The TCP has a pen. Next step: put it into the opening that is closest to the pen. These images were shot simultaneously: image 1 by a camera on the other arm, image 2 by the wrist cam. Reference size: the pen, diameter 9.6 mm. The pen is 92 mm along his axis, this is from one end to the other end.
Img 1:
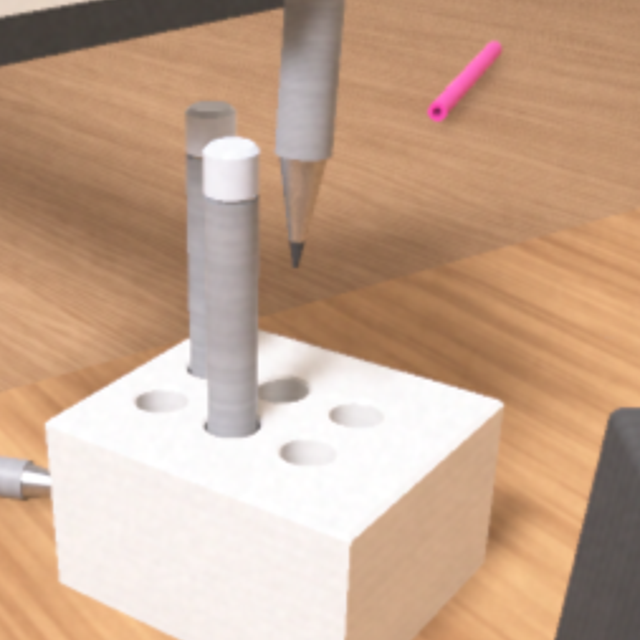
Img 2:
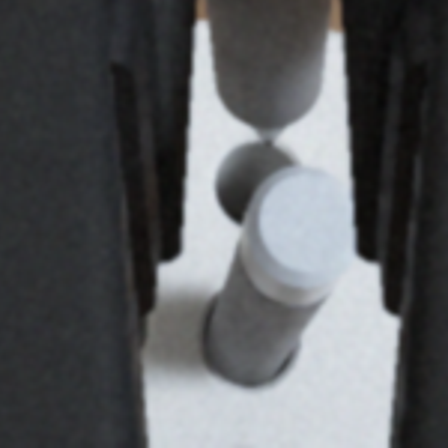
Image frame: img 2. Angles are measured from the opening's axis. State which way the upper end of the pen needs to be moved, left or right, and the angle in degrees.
Right, 5.5 degrees

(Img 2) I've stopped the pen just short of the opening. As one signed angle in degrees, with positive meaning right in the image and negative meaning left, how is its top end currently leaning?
-5.5°

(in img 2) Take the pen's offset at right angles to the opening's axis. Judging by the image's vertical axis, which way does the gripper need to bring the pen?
Up

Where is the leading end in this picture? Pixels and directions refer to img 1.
[295, 267]

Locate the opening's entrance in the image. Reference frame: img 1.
[308, 450]

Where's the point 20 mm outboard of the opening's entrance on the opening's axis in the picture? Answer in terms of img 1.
[311, 352]

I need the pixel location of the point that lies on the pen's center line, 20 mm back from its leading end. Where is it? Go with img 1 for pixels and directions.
[303, 151]

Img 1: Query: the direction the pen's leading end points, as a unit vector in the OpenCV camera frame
[-0.03, 0.90, 0.44]

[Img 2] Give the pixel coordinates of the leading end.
[268, 141]

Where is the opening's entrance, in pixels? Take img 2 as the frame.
[257, 183]

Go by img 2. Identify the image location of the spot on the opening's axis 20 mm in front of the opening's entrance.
[273, 135]

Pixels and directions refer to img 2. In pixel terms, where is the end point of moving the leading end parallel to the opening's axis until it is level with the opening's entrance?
[241, 224]

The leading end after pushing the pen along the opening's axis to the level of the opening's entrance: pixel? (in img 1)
[290, 438]

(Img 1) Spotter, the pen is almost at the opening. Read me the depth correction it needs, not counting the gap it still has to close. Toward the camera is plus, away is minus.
+4 mm

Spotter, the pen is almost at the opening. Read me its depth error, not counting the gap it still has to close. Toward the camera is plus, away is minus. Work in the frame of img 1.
-4 mm
